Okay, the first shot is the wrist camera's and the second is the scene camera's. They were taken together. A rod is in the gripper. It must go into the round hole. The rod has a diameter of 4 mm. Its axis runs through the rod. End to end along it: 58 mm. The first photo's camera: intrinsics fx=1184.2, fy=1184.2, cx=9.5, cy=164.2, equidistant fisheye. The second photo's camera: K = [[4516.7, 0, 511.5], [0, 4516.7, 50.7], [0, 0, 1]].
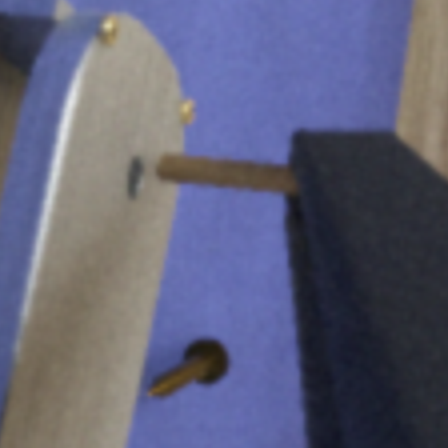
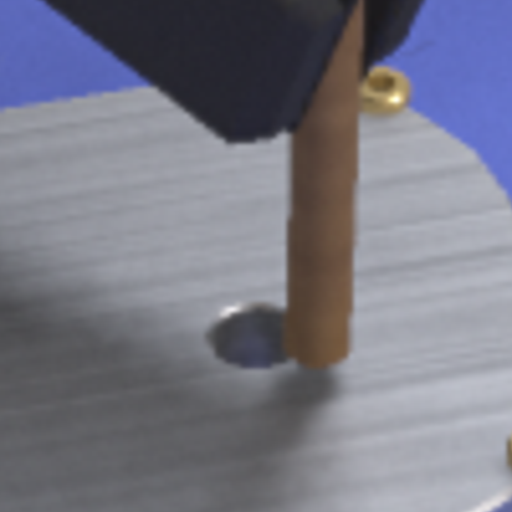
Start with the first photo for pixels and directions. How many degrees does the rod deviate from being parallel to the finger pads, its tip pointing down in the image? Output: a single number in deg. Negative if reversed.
4

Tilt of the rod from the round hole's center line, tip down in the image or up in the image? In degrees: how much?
Down, 2 degrees

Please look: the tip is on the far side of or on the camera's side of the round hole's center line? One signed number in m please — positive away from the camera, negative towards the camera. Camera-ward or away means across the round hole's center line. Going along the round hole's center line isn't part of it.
0.0049

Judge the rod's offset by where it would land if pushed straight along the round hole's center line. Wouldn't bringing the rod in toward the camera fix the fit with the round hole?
Yes

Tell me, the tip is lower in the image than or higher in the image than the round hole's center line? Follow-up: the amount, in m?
Higher, 0.0019 m

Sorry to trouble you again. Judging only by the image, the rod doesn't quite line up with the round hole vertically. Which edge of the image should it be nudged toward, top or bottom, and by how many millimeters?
Bottom, 1.9 mm
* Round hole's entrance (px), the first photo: (135, 177)
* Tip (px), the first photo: (160, 166)
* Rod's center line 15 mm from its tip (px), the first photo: (264, 177)
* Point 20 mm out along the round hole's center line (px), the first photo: (278, 197)
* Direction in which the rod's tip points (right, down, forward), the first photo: [-0.90, -0.09, 0.43]
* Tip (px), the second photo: (317, 352)
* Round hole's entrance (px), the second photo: (256, 335)
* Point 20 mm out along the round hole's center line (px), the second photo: (252, 77)
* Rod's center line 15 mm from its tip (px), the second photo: (323, 155)
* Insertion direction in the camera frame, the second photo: [-0.02, 0.80, 0.60]
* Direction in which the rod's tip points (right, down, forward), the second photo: [-0.05, 0.81, 0.58]
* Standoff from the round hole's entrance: 0.0017 m
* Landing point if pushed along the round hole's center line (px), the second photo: (317, 373)
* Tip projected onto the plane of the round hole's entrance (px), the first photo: (148, 165)

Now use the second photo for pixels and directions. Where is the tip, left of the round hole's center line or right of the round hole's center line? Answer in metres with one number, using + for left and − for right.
-0.0037

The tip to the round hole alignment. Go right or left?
Left

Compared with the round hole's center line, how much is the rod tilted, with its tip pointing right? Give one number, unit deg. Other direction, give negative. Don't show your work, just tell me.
-2
